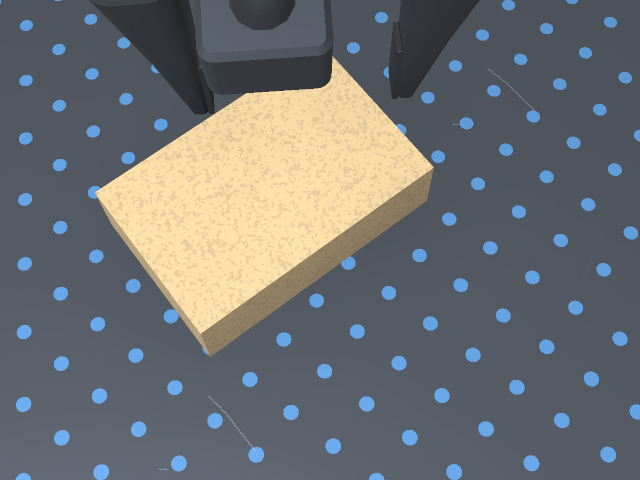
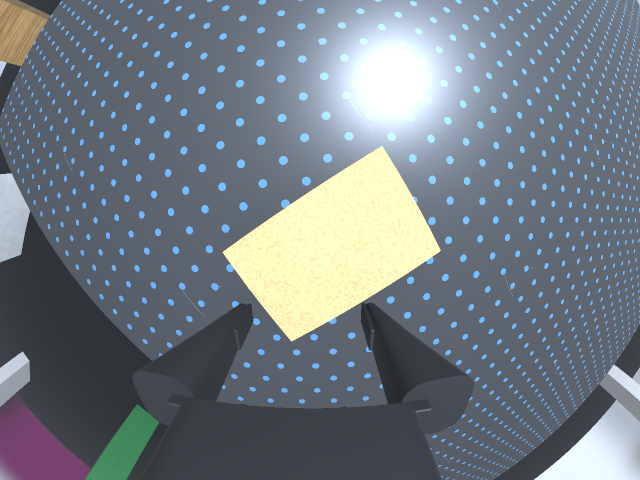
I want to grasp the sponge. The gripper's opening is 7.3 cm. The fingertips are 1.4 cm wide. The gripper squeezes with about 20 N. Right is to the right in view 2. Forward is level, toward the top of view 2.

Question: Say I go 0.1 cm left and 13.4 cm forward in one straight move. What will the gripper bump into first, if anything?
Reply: The sponge
